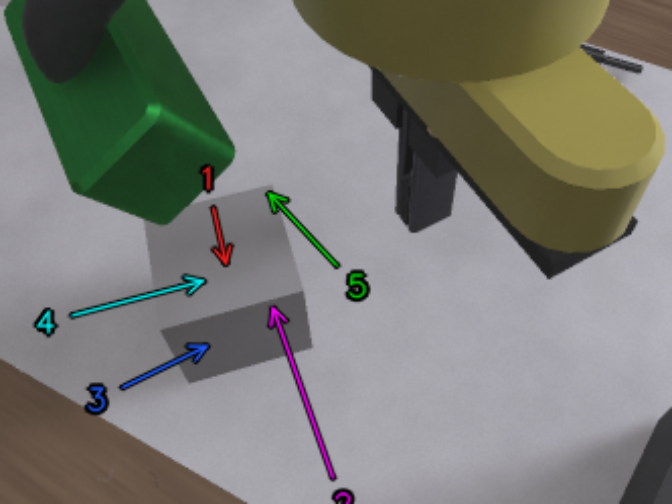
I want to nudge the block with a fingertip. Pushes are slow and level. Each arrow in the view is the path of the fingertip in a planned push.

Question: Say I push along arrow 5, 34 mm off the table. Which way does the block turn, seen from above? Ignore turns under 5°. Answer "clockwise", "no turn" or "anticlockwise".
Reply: anticlockwise
